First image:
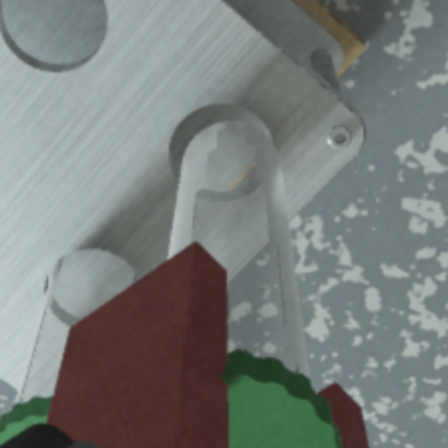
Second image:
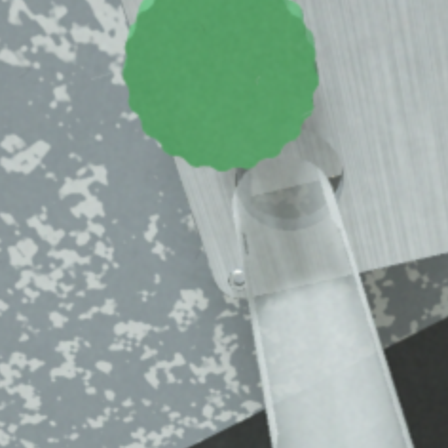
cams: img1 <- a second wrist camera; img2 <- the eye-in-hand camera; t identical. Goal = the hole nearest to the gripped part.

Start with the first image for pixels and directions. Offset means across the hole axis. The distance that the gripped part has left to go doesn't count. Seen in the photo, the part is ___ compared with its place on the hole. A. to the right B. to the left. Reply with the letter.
A
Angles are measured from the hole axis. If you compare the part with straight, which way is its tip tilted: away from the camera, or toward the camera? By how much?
Away from the camera, 7 degrees
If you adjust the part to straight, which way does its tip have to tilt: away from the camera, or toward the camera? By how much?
Toward the camera, 7 degrees
